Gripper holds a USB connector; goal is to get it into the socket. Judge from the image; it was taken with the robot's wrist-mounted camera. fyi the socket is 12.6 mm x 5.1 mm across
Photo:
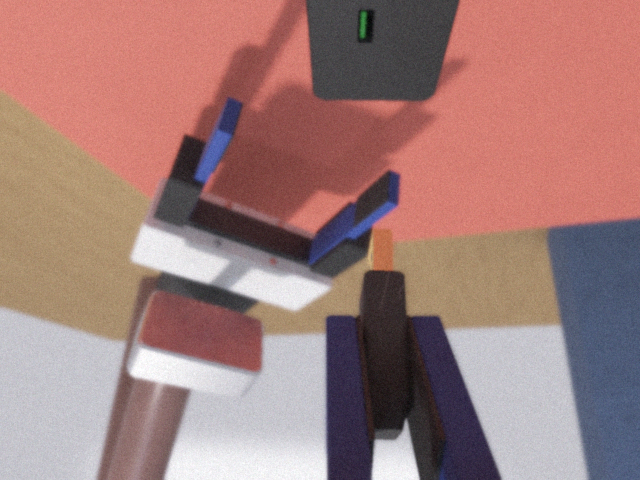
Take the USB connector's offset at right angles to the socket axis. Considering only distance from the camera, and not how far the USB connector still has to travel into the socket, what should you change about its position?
Move it farther from the camera
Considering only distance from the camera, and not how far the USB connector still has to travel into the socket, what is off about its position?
It is too close to the camera
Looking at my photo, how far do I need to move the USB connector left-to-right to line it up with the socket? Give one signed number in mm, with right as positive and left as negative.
-4 mm
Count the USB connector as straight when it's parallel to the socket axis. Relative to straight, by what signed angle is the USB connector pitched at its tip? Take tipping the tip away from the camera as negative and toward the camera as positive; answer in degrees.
-8°
